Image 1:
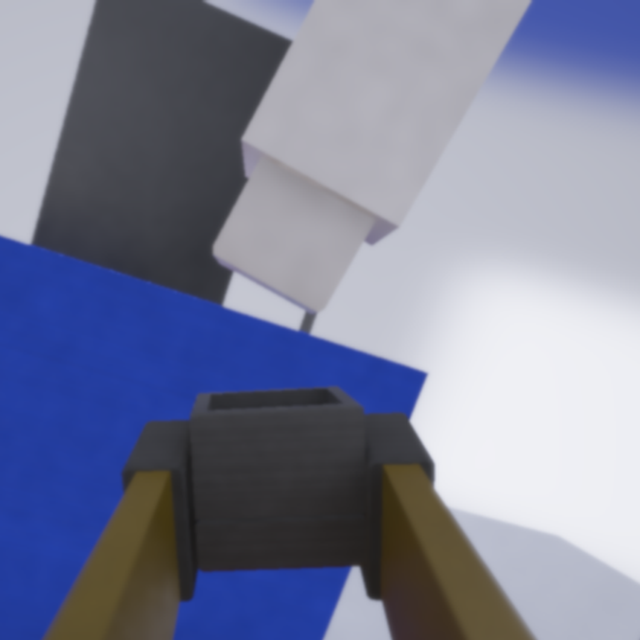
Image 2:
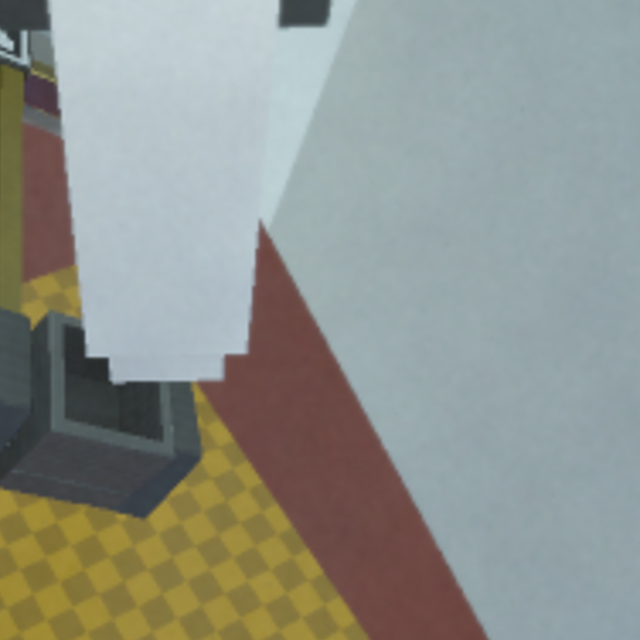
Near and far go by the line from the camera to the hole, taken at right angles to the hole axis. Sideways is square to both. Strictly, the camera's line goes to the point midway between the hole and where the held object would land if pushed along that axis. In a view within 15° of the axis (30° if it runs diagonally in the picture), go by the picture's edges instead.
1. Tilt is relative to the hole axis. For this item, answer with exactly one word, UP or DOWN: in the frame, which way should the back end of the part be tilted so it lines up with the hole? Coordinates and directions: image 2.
DOWN

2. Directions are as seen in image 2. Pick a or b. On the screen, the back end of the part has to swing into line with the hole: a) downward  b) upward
a

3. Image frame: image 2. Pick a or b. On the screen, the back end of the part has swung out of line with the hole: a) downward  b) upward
b

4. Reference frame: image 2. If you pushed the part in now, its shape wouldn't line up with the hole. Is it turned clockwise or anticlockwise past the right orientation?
It's turned clockwise past it.

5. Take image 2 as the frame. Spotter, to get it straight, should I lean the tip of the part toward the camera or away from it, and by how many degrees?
Toward the camera, 22°
